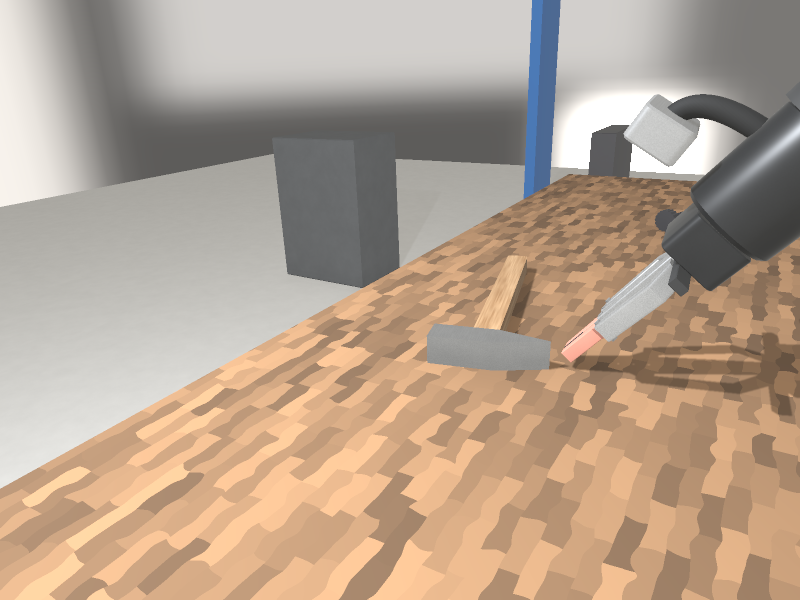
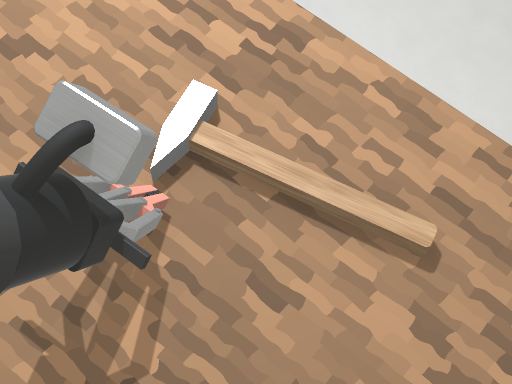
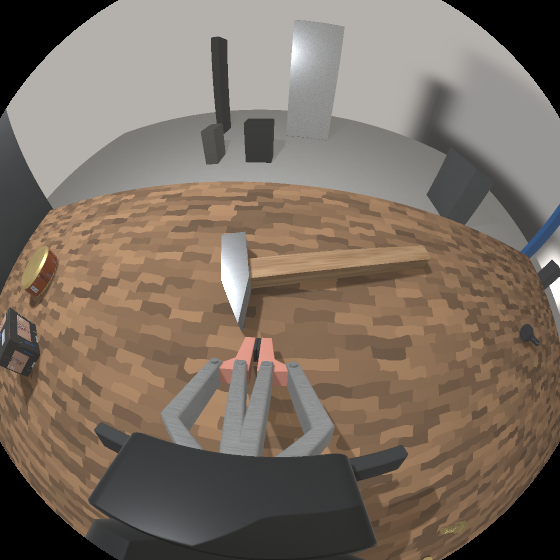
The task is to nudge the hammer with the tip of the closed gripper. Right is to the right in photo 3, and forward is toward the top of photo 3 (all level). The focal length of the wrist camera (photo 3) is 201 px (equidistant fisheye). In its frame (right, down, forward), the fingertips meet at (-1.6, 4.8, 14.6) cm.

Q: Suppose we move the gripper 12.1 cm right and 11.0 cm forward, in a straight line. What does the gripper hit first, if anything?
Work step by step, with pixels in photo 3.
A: Path of the gripper's tip: (258, 343) to (372, 242)
Height above the table: 1.0 cm to 1.0 cm
After 9.1 cm, a finger hits the hammer at (325, 272).
Answer: The hammer
